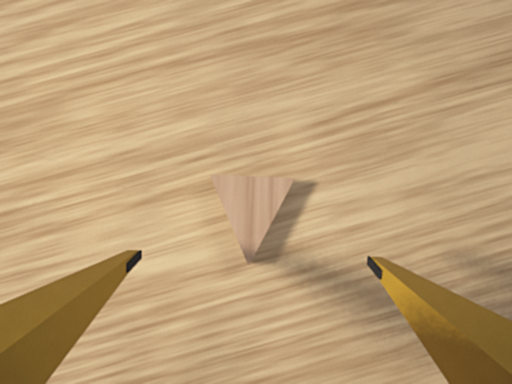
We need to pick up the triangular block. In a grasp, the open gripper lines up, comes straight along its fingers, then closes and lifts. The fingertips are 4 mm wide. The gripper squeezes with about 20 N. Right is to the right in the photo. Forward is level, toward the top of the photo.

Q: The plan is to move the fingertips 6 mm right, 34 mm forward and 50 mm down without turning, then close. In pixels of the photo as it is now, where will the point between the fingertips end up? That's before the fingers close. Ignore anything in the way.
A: (263, 195)

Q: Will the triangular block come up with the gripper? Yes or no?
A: Yes
